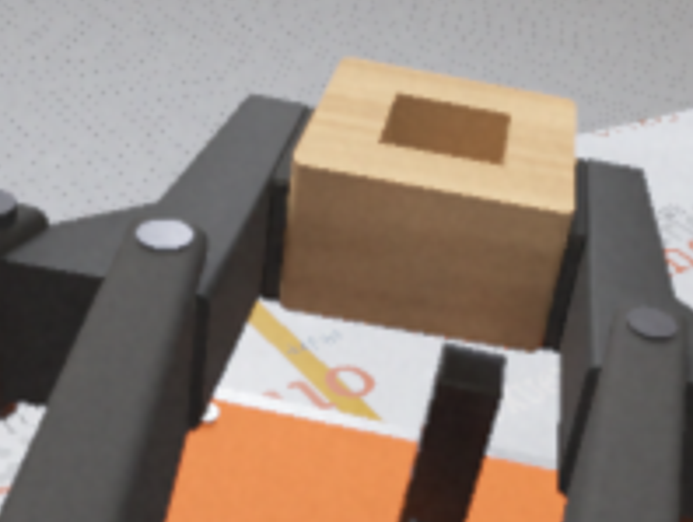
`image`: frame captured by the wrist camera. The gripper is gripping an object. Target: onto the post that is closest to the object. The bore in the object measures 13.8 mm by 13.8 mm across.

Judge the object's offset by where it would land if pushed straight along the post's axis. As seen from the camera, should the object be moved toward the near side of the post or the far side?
near
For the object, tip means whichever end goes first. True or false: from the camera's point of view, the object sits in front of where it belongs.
False
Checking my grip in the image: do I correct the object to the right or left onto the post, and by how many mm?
Right, 8.7 mm
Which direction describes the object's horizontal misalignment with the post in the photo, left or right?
Left
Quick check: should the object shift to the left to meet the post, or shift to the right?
It should shift to the right.
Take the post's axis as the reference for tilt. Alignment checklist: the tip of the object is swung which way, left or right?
right
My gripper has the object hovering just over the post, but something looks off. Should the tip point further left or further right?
Further left.
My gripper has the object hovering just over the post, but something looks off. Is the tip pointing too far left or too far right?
Too far right.
